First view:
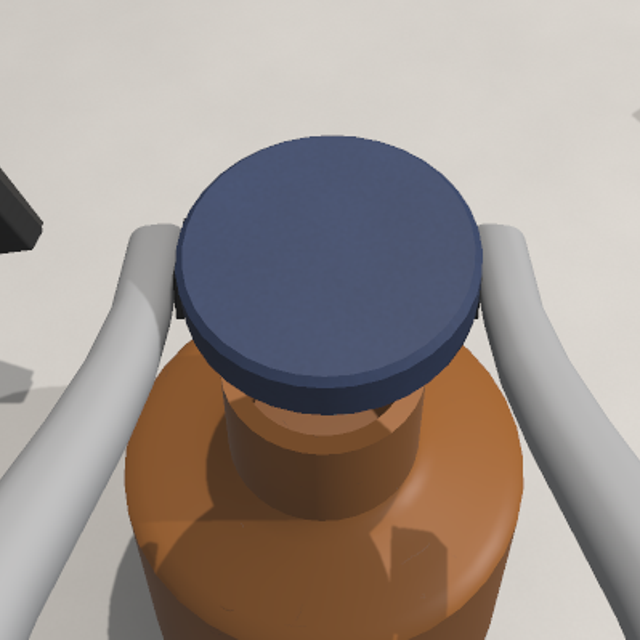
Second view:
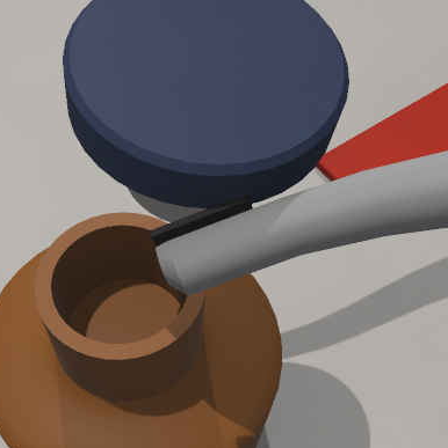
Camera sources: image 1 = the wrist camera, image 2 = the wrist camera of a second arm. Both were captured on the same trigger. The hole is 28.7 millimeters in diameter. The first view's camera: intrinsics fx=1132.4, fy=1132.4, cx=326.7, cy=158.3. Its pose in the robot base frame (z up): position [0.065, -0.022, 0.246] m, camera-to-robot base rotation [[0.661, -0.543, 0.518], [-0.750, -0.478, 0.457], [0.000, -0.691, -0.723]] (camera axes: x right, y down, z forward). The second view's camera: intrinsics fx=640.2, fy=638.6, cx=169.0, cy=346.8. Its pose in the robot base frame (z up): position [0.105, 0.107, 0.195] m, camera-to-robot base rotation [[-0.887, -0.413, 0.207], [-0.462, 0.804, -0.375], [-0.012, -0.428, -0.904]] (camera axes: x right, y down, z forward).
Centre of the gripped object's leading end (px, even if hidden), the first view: [333, 340]
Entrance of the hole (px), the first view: [323, 361]
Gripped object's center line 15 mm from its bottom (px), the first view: [330, 282]
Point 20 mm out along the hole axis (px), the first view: [323, 291]
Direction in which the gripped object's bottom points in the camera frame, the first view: [0.03, 0.64, 0.77]
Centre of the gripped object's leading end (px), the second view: [192, 168]
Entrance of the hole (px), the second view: [120, 281]
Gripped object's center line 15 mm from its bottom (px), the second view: [201, 101]
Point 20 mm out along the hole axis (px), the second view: [111, 223]
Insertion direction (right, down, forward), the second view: [0.01, 0.43, 0.90]
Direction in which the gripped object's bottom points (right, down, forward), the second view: [-0.06, 0.41, 0.91]
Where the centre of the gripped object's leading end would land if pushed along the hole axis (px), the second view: [189, 260]
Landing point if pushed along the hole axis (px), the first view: [332, 441]

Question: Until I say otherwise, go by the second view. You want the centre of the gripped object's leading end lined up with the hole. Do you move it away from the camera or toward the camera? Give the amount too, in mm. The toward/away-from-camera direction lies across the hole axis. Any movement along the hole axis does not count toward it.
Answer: 4.2 mm toward

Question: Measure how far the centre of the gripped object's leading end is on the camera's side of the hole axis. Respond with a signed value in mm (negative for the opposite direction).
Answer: -4.2

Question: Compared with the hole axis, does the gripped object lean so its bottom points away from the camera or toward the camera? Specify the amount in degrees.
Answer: 1° away

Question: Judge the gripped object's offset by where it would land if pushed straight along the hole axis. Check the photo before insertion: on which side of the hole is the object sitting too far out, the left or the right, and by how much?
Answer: The right, 14.8 mm

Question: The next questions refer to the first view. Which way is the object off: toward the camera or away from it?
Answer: Toward the camera, 15.3 mm.

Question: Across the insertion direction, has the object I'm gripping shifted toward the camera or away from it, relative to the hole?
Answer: It has shifted toward the camera.

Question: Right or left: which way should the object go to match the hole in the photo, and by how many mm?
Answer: Left, 1.5 mm

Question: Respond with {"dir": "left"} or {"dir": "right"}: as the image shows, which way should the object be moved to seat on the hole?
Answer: {"dir": "left"}
